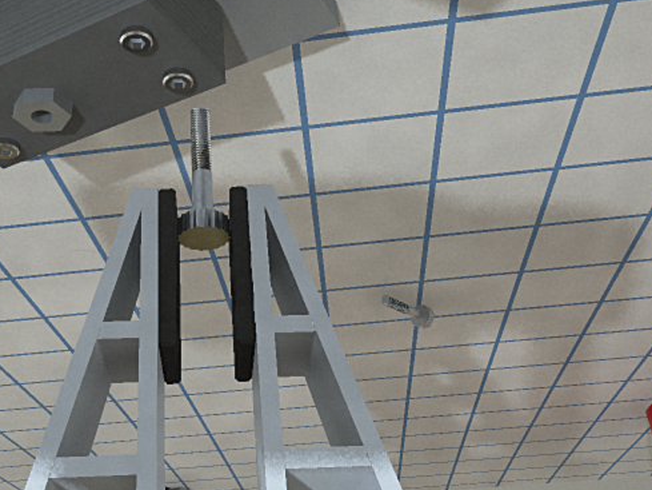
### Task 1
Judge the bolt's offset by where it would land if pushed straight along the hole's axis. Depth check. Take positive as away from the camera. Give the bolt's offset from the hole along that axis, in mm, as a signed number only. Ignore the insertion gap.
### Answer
-10.3
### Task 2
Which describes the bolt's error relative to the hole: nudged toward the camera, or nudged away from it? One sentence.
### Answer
It's nudged toward the camera.
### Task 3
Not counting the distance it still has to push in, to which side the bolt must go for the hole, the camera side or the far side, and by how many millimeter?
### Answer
To the far side, 10.3 mm.
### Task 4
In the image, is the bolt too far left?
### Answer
No
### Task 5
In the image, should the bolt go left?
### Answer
Yes
